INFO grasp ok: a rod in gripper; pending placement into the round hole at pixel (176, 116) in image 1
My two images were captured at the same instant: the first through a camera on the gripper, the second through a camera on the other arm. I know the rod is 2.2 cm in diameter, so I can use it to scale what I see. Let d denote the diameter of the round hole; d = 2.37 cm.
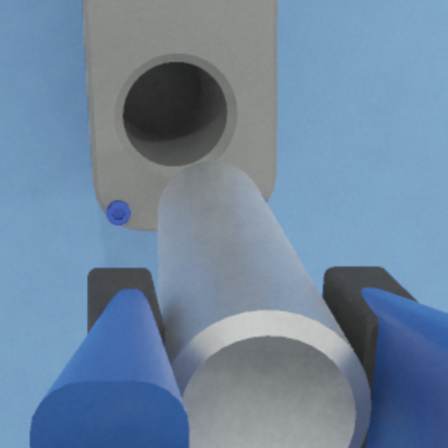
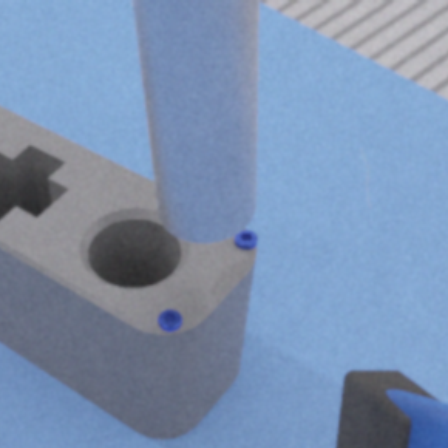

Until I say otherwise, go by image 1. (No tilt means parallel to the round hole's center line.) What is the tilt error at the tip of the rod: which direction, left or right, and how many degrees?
Right, 5°
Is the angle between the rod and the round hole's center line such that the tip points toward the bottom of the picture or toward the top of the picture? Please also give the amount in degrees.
down, 3°
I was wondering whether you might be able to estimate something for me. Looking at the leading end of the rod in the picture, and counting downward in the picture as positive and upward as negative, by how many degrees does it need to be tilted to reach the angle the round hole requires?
-3°
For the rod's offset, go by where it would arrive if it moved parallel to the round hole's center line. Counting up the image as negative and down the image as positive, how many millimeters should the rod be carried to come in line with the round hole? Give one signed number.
-17.2 mm
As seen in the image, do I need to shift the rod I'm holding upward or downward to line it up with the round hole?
upward
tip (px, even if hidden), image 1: [209, 211]
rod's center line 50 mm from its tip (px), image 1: [228, 277]
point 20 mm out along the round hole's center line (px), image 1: [186, 131]
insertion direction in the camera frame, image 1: [-0.03, -0.30, 0.95]
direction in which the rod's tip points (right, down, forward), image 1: [0.05, -0.26, 0.96]
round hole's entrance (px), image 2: [134, 247]
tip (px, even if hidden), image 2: [206, 212]
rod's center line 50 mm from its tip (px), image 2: [196, 21]
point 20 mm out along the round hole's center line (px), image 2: [132, 188]
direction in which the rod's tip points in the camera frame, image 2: [0.19, 0.55, 0.82]
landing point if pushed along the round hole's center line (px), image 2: [203, 266]
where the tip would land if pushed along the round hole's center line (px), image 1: [198, 191]
